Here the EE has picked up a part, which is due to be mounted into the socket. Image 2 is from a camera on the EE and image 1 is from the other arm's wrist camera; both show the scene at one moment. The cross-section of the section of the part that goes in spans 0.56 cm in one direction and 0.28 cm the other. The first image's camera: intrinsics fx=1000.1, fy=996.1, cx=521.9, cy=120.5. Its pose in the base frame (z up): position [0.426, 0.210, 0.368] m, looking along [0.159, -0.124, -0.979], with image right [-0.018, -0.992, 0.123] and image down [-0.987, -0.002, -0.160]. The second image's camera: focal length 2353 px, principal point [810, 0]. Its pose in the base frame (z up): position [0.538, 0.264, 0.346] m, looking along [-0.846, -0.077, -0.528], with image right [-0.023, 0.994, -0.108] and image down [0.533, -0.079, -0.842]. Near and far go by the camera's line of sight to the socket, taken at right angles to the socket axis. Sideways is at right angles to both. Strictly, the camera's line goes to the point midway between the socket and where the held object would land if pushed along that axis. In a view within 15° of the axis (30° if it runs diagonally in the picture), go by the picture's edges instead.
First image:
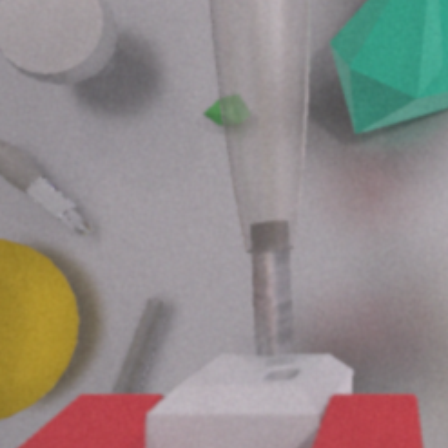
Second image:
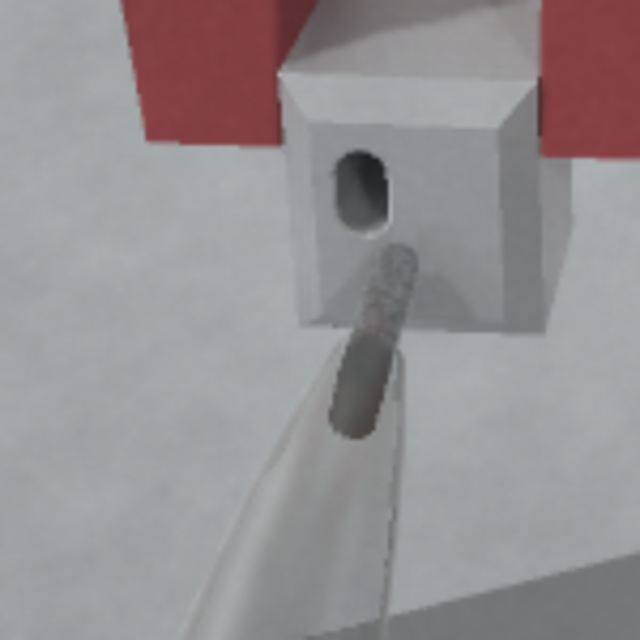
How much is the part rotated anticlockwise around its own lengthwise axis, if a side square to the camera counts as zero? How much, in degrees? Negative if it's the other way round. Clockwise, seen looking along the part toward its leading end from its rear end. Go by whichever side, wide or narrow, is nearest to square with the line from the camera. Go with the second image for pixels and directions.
3
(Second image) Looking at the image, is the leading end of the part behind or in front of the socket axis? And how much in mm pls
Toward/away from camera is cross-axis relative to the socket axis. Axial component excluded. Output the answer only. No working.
4.3 mm behind
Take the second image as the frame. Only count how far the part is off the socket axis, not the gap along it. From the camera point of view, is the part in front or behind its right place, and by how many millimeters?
Behind, 4.3 mm
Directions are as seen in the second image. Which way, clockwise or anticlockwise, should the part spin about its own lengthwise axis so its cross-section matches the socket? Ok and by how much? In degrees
14 degrees anticlockwise
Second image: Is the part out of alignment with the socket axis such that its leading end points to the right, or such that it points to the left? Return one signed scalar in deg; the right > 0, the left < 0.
-2
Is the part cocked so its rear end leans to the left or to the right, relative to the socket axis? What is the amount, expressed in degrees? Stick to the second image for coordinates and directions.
2 degrees right
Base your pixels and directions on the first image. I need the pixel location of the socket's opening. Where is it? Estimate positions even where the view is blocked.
[281, 373]
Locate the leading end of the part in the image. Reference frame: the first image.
[274, 351]
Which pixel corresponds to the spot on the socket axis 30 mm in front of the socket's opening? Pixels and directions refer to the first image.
[282, 87]
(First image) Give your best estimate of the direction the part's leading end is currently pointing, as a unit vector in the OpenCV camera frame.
[0.05, 1.00, -0.02]
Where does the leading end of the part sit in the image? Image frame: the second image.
[393, 277]
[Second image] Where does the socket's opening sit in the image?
[361, 194]
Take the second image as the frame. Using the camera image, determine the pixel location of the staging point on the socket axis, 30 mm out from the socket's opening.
[241, 467]
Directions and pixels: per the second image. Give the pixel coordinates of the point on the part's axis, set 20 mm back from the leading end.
[339, 458]
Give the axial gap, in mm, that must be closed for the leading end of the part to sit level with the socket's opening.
1.1 mm
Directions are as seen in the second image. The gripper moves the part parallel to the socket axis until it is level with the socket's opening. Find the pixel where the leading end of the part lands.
[396, 268]
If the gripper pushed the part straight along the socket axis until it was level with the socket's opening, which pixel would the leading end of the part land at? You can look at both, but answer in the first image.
[274, 361]
